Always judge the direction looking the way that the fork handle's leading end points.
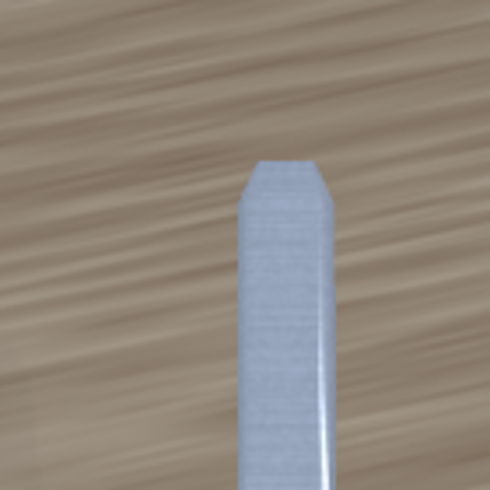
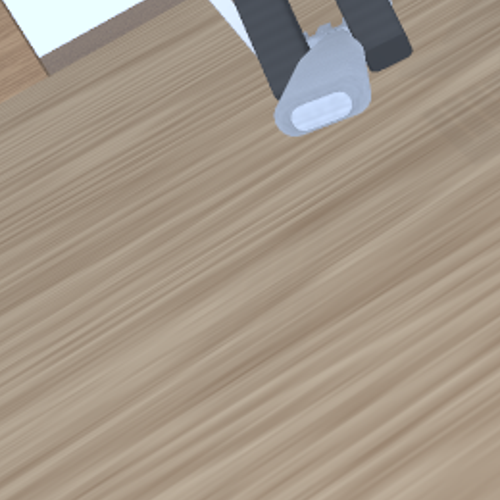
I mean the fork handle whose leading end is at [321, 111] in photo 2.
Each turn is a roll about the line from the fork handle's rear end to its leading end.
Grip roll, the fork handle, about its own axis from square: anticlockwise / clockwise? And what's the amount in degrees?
anticlockwise, 6 deg
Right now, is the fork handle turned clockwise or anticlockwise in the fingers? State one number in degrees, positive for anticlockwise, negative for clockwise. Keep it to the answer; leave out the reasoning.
6
